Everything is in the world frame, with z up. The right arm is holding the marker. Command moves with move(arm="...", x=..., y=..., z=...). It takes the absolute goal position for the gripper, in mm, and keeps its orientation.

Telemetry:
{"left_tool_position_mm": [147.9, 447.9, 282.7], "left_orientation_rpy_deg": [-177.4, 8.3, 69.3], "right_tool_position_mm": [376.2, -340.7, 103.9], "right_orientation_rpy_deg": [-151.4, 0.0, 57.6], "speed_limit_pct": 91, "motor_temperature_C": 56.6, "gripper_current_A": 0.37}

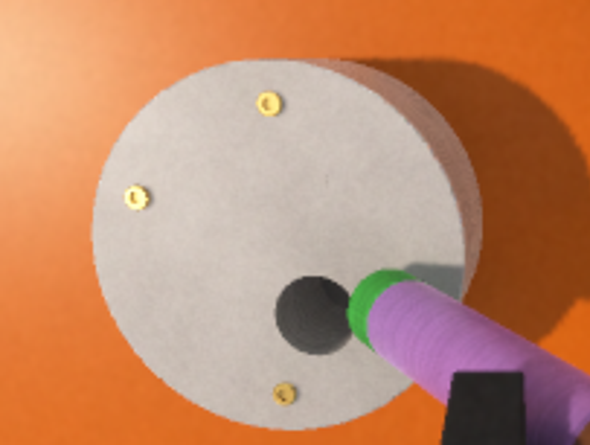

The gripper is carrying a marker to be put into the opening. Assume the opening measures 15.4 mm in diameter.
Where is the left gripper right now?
[147.9, 447.9, 282.7]
